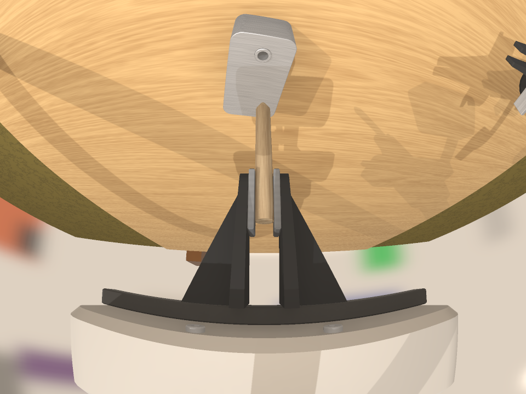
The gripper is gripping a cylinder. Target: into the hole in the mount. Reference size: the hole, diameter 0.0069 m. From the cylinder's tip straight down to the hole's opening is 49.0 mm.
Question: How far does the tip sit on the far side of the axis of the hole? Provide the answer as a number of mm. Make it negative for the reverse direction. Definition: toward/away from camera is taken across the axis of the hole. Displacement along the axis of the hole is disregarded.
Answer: -2.2
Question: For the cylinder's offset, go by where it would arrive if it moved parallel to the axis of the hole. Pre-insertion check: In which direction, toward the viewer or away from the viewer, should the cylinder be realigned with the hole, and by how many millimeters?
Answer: Away from the viewer, 2.2 mm
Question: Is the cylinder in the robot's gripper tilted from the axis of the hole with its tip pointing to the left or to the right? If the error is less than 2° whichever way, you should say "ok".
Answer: ok
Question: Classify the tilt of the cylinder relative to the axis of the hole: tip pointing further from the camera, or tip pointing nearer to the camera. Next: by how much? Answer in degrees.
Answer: Further, 1°
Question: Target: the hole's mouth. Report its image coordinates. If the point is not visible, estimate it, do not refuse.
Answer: [262, 55]
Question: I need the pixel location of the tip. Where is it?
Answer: [262, 104]
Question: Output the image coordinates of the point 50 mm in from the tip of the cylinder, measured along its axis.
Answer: [264, 202]
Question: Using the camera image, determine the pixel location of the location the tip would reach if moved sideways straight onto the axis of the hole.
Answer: [263, 107]
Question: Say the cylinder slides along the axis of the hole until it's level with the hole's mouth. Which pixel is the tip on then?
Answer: [262, 53]
